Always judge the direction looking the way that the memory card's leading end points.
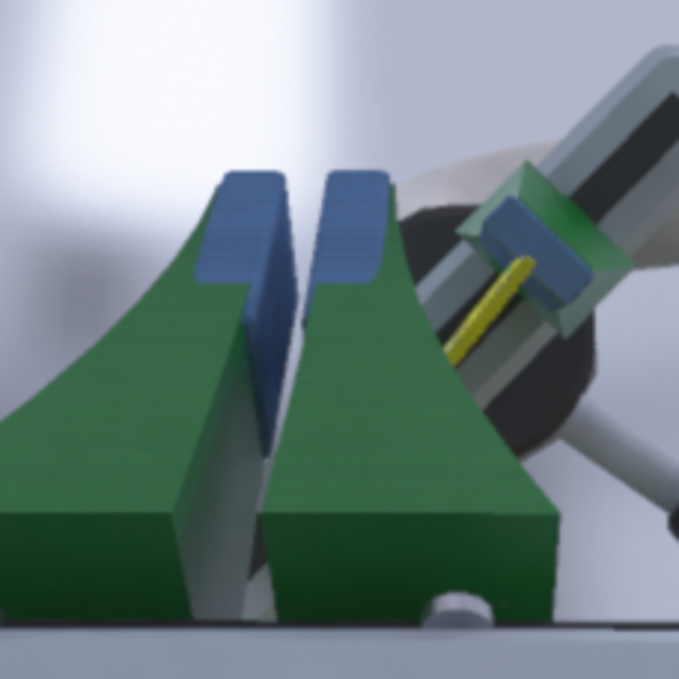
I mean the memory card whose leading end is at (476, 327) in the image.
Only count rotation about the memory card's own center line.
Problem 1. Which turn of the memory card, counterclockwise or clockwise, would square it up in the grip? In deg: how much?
6 degrees counterclockwise

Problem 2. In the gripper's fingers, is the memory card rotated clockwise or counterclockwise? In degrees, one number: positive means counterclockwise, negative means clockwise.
-6
